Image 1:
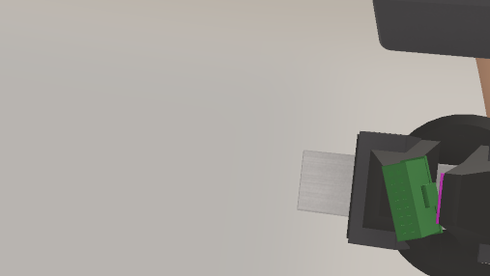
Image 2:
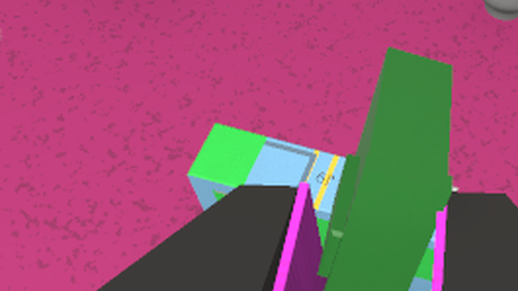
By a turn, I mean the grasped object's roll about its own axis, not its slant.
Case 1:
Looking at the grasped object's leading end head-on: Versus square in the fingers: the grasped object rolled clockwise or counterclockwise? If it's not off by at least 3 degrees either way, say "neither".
Counterclockwise

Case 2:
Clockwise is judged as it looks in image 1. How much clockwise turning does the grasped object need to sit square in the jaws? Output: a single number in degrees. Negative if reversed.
16.9
